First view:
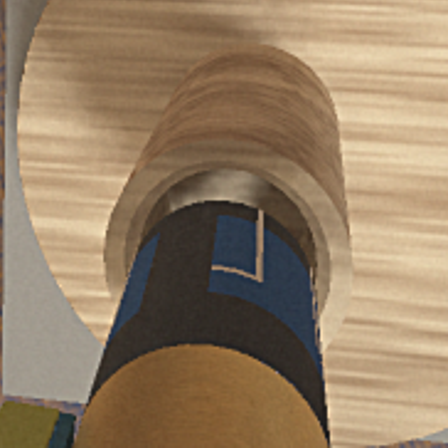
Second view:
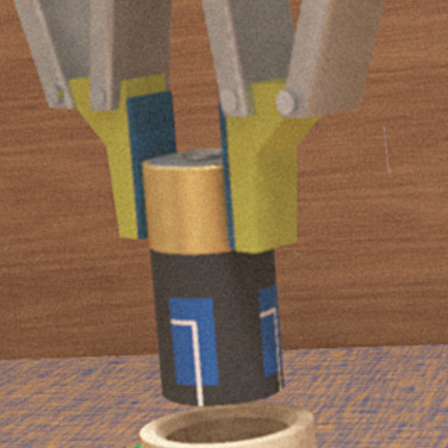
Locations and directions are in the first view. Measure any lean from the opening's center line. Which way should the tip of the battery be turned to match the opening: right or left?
Right
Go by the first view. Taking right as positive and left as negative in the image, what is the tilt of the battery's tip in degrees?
-3°
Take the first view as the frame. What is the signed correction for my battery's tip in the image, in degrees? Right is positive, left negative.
3°
